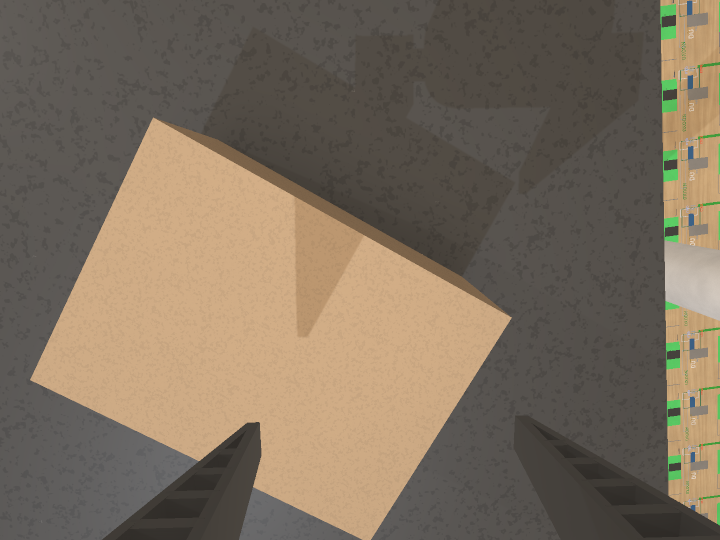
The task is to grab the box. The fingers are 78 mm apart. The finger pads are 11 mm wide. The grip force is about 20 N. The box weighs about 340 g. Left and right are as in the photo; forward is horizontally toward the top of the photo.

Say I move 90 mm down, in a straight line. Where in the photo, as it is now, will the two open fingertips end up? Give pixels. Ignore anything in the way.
(295, 341) and (451, 337)

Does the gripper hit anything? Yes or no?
Yes
